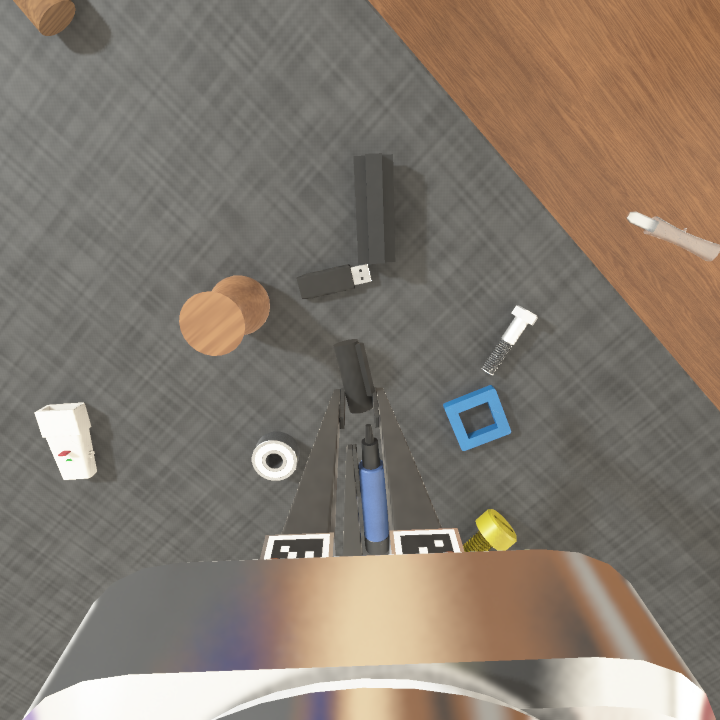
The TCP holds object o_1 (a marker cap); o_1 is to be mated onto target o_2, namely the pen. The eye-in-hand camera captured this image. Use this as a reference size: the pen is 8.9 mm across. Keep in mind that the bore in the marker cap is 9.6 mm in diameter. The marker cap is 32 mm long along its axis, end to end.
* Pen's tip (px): (368,425)
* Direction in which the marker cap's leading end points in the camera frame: [0.23, 0.94, 0.24]
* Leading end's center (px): (361,408)
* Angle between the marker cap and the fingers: 99°

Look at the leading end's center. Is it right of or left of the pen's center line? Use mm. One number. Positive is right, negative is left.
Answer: -2.5

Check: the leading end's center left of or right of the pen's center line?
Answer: Left

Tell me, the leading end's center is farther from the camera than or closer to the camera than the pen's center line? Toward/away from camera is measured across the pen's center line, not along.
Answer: Closer

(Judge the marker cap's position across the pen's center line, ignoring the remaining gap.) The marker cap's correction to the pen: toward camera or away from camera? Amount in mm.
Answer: Away from camera, 2.9 mm.
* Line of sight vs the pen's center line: 59°
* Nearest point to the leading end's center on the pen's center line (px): (366,405)
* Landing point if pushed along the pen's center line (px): (363,428)
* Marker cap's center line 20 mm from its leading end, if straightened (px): (358,369)

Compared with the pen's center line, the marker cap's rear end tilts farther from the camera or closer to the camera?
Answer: Farther

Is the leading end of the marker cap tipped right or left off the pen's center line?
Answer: Right

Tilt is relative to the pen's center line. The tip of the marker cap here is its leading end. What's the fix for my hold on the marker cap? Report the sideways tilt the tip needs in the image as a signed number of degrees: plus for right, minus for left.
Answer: -9°
